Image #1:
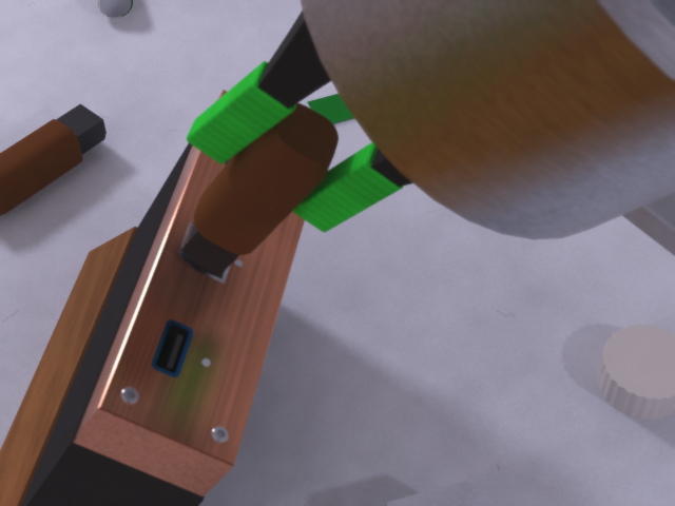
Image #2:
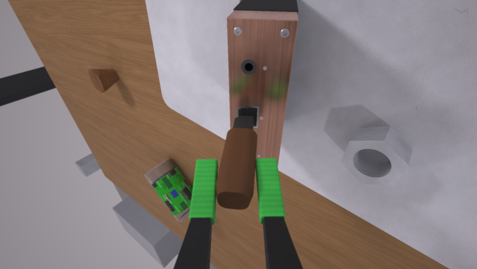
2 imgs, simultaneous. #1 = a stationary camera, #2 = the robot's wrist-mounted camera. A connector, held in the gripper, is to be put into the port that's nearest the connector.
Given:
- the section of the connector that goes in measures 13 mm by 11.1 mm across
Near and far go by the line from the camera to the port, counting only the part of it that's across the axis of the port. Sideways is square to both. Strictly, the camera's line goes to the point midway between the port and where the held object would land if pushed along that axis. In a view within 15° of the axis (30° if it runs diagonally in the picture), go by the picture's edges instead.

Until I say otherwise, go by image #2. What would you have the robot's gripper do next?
Tilt the connector's rear end 4.0° to the left and 2.7° nearer to the camera, pivoting on its tip. Move the connector 0.8 mm to the right and 2.9 mm nearer to the camera. Then guide it straight in.

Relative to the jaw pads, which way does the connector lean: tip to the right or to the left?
Right
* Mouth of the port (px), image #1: [208, 249]
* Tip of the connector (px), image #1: [206, 246]
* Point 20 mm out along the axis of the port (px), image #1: [238, 205]
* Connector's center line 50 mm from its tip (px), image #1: [301, 140]
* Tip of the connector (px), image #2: [244, 124]
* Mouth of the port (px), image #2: [247, 116]
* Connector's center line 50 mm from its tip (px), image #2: [234, 194]
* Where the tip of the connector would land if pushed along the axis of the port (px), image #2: [245, 120]
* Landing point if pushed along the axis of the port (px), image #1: [200, 255]
